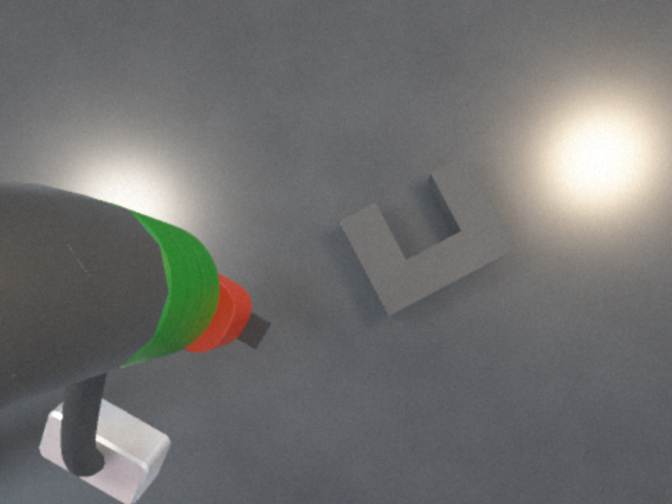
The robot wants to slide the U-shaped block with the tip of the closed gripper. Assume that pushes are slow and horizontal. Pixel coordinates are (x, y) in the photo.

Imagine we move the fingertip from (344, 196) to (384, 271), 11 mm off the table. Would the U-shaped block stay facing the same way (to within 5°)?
No.
